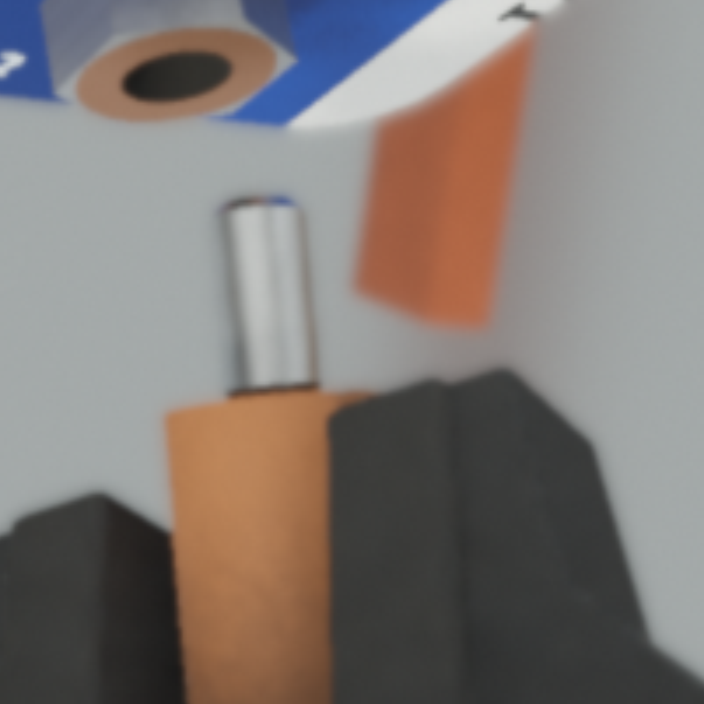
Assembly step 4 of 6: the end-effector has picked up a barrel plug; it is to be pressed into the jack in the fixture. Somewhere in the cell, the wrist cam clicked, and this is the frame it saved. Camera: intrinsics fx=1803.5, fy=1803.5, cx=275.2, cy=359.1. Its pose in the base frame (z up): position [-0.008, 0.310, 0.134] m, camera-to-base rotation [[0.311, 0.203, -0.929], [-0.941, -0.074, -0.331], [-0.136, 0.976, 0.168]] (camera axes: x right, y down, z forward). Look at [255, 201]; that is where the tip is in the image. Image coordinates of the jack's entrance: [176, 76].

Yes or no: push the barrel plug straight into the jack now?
No. Swing the barrel plug's rear end 5.2 degrees right and 10.0 degrees towards the camera, pivoting on its tip. Move the barrel plug 3 mm left and 2 mm towards the camera. Then guide it straight in.

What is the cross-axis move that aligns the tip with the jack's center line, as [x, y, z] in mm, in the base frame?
[0.5, 3.3, 0.3]

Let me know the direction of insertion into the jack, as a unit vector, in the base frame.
[-0.50, 0.15, -0.85]

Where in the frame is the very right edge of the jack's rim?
[233, 66]

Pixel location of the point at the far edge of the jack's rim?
[182, 100]

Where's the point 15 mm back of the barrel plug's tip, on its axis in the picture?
[282, 479]

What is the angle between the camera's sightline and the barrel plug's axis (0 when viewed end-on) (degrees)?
78.9

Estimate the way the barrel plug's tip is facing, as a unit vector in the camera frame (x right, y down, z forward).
[-0.10, -0.99, 0.10]

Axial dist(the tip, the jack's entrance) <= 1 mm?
no

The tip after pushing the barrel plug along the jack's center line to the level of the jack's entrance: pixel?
[231, 79]
